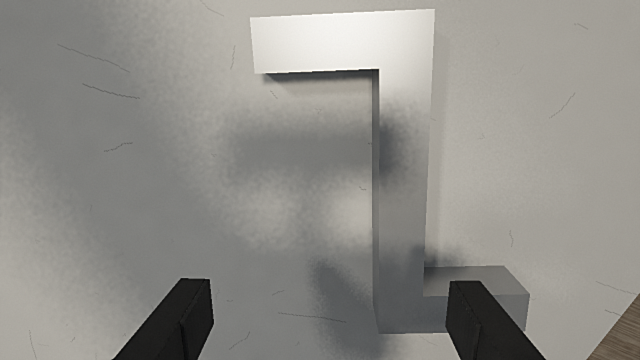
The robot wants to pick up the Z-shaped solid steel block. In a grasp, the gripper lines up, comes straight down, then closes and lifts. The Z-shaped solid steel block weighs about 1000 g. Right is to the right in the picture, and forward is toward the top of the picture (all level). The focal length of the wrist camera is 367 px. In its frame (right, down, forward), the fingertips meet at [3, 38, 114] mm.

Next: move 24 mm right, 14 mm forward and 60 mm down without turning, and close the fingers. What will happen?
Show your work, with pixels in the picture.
Open fingertips: [302, 197] and [463, 197]
Their height above the table: 18 mm
Way in: clear.
The fingers overlap it by 8 mm from their tips.
Width at the pads: 20 mm
Once gripped, the pads press on it head-on.
Weight: about 1000 g
Center of mass: [397, 183], 5 mm horizontally from the middle of where it's gripped
The pads can hold that.
Answer: It's held firmly, and lifts cleanly.
